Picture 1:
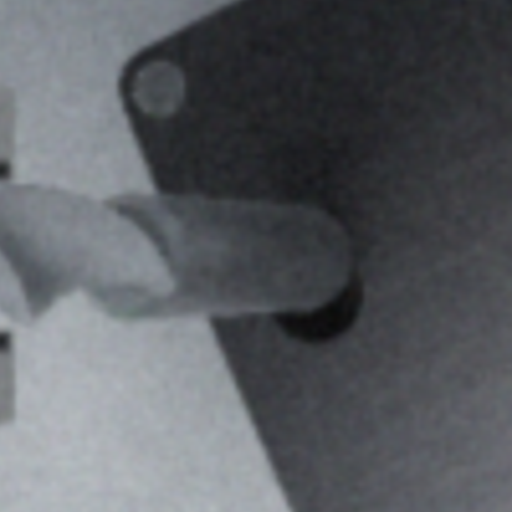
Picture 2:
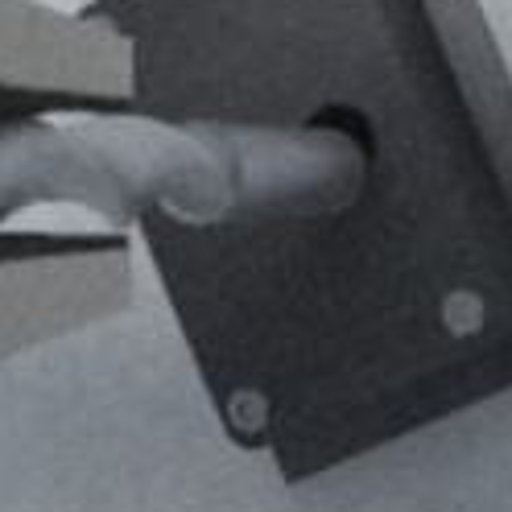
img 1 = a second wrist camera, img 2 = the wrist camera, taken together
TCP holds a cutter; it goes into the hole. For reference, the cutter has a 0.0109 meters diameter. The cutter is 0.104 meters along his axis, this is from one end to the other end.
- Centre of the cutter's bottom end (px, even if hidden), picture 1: (307, 257)
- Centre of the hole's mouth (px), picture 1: (314, 292)
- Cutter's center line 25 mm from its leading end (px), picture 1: (219, 257)
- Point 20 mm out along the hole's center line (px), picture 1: (252, 296)
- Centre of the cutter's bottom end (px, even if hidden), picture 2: (330, 172)
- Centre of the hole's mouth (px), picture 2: (337, 144)
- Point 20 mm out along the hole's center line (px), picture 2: (283, 141)
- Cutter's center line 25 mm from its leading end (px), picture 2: (264, 172)
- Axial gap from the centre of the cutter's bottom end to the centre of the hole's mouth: 2.7 mm
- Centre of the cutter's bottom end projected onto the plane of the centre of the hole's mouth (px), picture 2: (336, 172)
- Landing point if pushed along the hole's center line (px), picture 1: (315, 257)
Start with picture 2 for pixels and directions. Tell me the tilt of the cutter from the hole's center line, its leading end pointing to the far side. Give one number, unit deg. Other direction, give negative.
1
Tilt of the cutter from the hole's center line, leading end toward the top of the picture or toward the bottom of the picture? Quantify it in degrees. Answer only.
0°
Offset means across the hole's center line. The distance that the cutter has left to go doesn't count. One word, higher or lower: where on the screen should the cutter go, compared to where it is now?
higher
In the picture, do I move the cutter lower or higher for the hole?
Move it higher in the picture.
